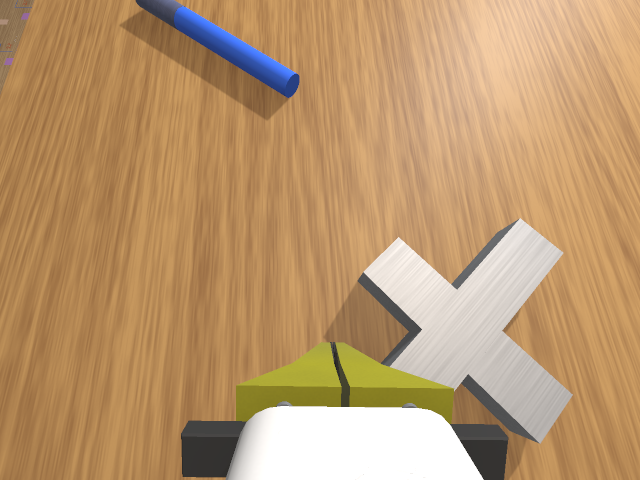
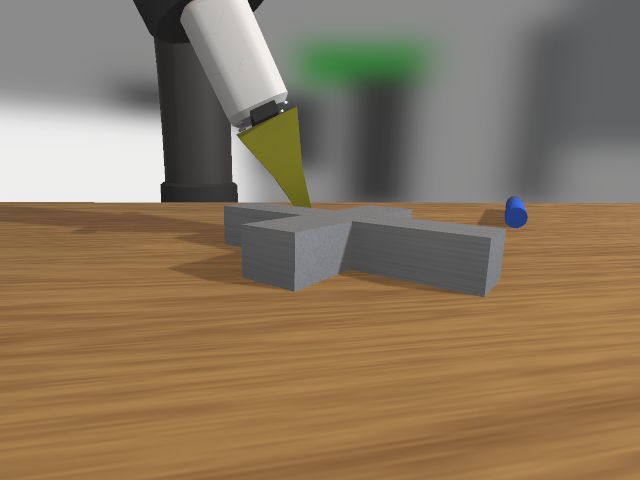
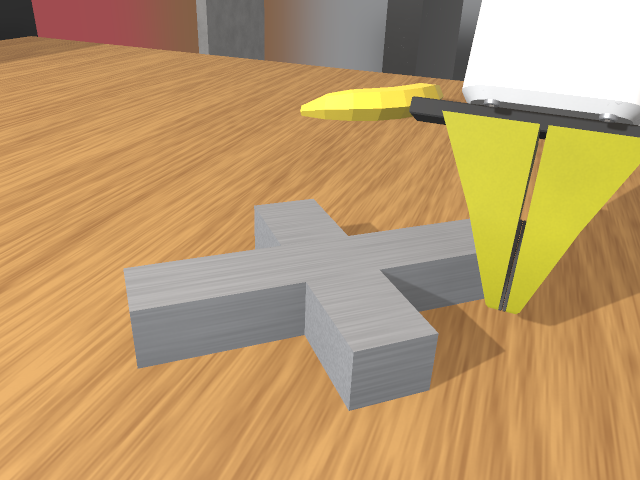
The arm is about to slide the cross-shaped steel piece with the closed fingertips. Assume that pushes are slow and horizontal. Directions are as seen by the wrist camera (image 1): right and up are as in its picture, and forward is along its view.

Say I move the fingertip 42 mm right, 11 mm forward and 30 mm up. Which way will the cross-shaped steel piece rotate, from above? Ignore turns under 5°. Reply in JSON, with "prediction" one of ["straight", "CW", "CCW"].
{"prediction": "CW"}
